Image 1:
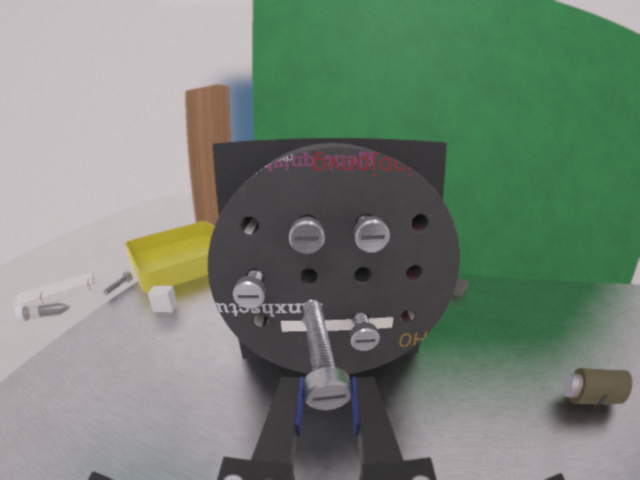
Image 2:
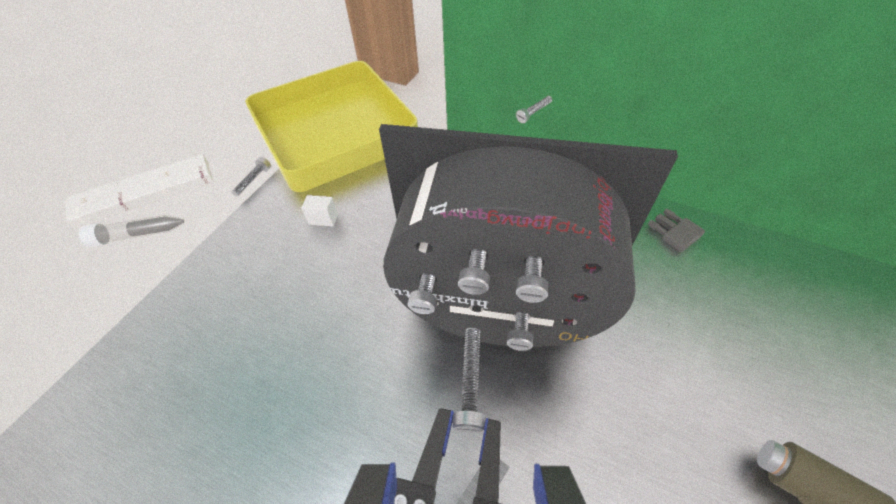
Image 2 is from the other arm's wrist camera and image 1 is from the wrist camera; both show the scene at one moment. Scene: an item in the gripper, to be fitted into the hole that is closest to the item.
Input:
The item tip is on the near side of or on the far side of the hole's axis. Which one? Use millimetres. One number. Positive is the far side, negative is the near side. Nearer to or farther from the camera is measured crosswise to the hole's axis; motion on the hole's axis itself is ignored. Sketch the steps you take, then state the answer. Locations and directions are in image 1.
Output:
Image 1: leading end at [312, 306], hole at [308, 276]
Image 2: leading end at [472, 330], hole at [477, 285]
Let g be the gap along the axis, d the offset away from image 1's camera, and s the offset to the right in image 1
s ≈ 1.7 mm
In image 1 it looks 13.1 mm out along the axis: 0.47 g + 0.89 d - 0.01 s = 13.1
In image 2 it looks 23.9 mm out along the axis: 0.85 g + 0.53 d - 0.02 s = 23.9
Solving: g = 28.3 mm, d = -0.2 mm
=> -0.2

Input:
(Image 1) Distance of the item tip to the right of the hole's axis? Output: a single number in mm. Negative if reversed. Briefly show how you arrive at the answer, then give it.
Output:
Leading end at [312, 306], hole at [308, 276]
Gap along the axis ≈ 28.3 mm
Pushed straight in, it lands at [312, 276]
Its miss has a component of 3.3 px right
Scale that way ≈ 1.92 px/mm
Offset = 3.3 / 1.92 = 1.7 mm
=> 1.7

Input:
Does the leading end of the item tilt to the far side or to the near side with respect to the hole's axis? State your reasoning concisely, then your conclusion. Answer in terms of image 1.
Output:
If it were straight, the item would be seen about 33° from end-on
It's seen about 37° from end-on
Its back end leans 37 - 33 = 4° to the far side, so its leading end points to the near side
=> Near side

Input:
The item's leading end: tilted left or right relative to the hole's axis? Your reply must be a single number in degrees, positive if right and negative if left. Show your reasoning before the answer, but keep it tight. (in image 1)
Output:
Leading end at [312, 306]
30 mm back along its center line: [321, 355]
If it were straight, that would be at [312, 352]
The difference has a component of 8.7 px right
At about 2.81 px/mm, that's 8.7 / 2.81 = 3.1 mm
Its back end leans asin(3.1 / 30) = 6° that way, so its leading end points left
=> -6

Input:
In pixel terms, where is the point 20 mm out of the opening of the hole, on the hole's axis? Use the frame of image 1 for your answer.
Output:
[308, 296]

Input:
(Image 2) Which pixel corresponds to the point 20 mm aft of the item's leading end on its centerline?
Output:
[471, 367]

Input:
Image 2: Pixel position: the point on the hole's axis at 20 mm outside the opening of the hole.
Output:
[472, 316]

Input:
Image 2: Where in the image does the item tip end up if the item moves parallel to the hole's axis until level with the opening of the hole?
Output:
[480, 285]

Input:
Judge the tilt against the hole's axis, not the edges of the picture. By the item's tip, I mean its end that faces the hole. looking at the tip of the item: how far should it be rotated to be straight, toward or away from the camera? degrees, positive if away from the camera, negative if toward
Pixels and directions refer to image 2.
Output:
+3°

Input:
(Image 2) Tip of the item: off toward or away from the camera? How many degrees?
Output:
Toward, 3°
